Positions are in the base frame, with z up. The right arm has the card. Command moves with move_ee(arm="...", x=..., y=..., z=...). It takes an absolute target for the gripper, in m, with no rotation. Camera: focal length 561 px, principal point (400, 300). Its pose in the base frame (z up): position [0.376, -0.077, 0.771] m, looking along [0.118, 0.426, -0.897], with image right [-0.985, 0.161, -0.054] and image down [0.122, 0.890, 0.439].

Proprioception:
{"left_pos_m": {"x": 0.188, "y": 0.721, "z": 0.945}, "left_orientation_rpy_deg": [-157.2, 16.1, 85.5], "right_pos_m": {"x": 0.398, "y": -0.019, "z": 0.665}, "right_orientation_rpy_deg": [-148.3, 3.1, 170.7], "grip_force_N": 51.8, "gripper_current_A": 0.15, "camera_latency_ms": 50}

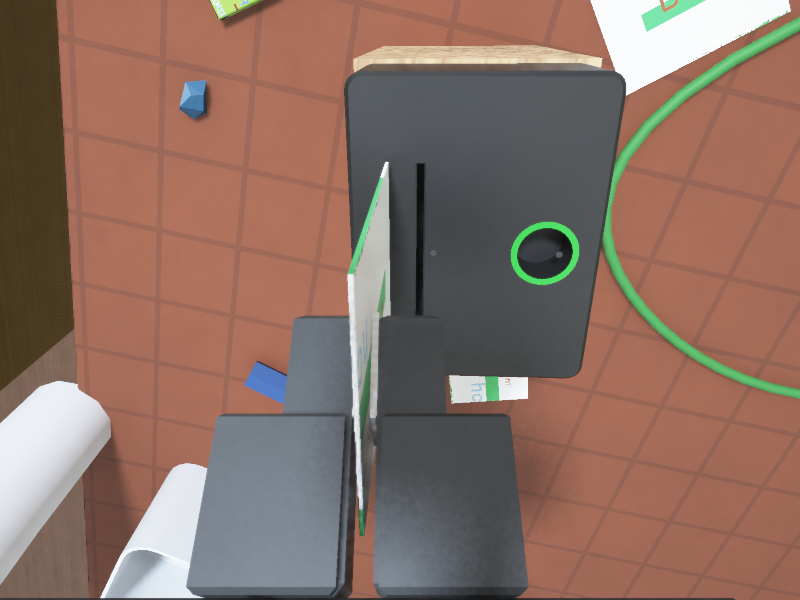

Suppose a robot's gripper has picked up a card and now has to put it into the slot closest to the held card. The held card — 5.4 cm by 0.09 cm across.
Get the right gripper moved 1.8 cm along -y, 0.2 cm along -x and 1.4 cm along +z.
move_ee(arm="right", x=0.396, y=-0.037, z=0.679)
